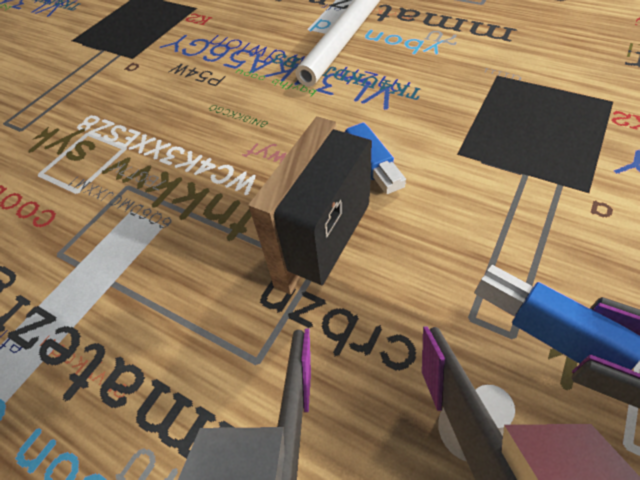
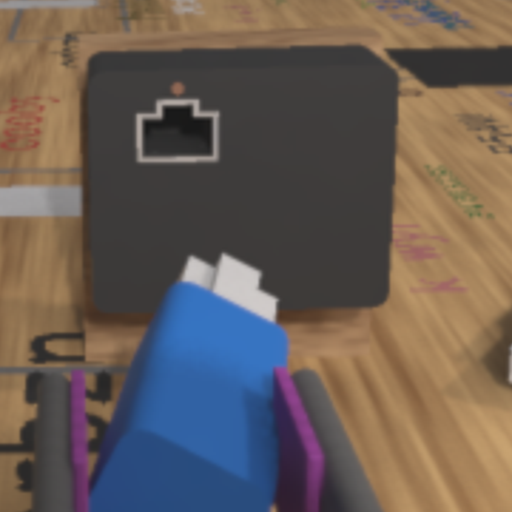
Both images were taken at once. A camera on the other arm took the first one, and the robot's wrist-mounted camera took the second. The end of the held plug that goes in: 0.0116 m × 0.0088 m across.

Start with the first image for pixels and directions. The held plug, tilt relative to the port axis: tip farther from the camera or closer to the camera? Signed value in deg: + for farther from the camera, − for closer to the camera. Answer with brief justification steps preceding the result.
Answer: If it were straight, the held plug would be seen about 93° from end-on
It's seen about 85° from end-on
Its tail end leans 93 - 85 = 8° closer to the camera, so its tip points farther from the camera
Final answer: 8

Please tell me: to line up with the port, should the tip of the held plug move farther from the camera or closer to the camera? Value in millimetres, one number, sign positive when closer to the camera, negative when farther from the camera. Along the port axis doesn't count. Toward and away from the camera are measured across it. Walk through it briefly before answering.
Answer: The first image: tip at [482, 279], port at [333, 218]
The second image: tip at [221, 299], port at [177, 137]
Let g be the gap along the axis, d the offset away from the first image's camera, and s the offset downward in the first image
s ≈ 2.2 mm
In the first image it looks 57.2 mm out along the axis: 0.95 g + 0.3 d = 57.2
In the second image it looks 20.5 mm out along the axis: 0.28 g + 0.92 d + 0.27 s = 20.5
Solving: g = 59.1 mm, d = 3.7 mm
Final answer: 3.7

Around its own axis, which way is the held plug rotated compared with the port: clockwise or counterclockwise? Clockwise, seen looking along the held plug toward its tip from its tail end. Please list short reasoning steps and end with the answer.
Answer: Across its tip, its midline runs from [477, 288] to [488, 269]
Matched to the port, that would run from [480, 285] to [485, 272]
So it's rolled about 25° clockwise
Final answer: clockwise

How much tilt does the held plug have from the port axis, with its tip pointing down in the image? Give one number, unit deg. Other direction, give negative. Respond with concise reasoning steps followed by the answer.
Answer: Tip at [482, 279]
30 mm back along its center line: [568, 326]
If it were straight, that would be at [573, 312]
The difference has a component of 15.0 px down in the image
At about 3.04 px/mm, that's 15.0 / 3.04 = 4.9 mm
Its tail end leans asin(4.9 / 30) = 9° that way, so its tip points up in the image
Final answer: -9
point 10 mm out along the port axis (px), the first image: [357, 227]
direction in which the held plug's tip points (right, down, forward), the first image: [-0.77, -0.48, 0.43]
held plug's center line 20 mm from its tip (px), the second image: [205, 370]
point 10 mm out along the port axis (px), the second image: [183, 154]
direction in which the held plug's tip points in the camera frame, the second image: [0.23, -0.25, 0.94]
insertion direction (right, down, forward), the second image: [0.02, -0.26, 0.96]
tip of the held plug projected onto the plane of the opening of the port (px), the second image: [178, 160]
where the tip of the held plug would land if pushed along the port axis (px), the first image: [334, 224]
